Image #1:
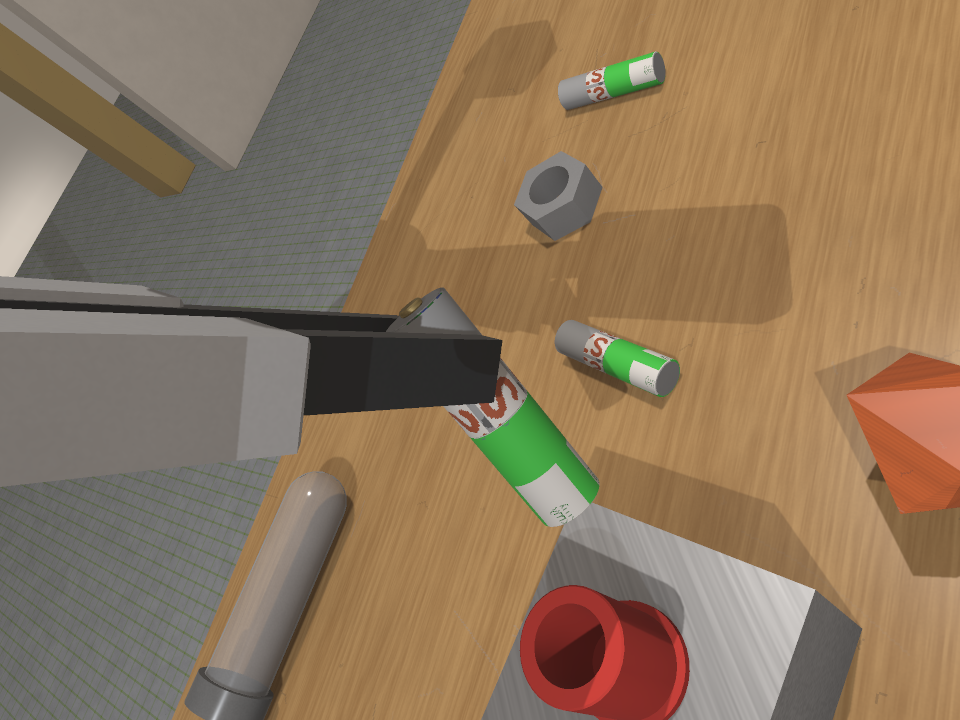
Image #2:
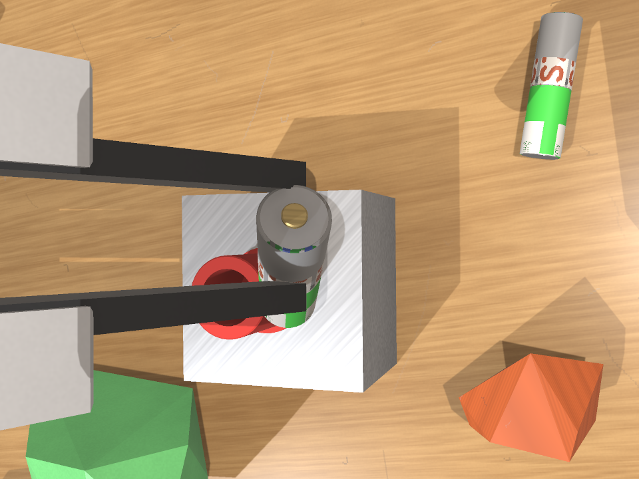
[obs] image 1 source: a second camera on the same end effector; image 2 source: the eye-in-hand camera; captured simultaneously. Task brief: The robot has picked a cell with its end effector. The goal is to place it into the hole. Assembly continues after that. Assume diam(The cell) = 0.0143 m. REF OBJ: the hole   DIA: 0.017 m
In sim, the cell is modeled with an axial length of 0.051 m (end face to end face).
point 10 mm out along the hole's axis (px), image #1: (544, 637)
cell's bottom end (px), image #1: (571, 501)
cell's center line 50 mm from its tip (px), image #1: (412, 310)
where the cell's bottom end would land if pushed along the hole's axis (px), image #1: (612, 526)
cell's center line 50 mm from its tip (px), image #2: (294, 217)
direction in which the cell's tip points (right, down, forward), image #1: [0.61, 0.75, 0.25]
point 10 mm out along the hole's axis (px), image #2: (211, 300)
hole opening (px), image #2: (227, 297)
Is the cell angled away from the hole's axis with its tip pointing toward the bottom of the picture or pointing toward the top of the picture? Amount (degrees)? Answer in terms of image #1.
down, 22°
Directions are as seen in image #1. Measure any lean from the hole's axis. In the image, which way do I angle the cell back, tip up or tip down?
Tip up
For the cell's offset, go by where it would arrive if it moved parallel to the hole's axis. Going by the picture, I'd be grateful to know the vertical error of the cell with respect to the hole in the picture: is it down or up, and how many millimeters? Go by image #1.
Up, 26.6 mm
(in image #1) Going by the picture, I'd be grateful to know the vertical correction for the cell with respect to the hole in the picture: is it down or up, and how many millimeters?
Down, 26.6 mm
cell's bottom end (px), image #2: (287, 301)
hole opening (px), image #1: (568, 645)
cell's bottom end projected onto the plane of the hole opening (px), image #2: (312, 295)
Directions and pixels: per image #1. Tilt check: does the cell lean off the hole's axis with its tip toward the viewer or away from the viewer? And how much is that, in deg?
toward, 25°
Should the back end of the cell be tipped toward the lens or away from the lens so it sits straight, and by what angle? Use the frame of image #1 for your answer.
Toward the lens, 25°
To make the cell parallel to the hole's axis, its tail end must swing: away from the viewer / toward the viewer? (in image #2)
away
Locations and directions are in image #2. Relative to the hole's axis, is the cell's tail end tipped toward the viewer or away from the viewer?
toward
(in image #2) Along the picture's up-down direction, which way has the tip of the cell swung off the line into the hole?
Downward
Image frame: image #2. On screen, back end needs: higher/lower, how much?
Lower, 18°
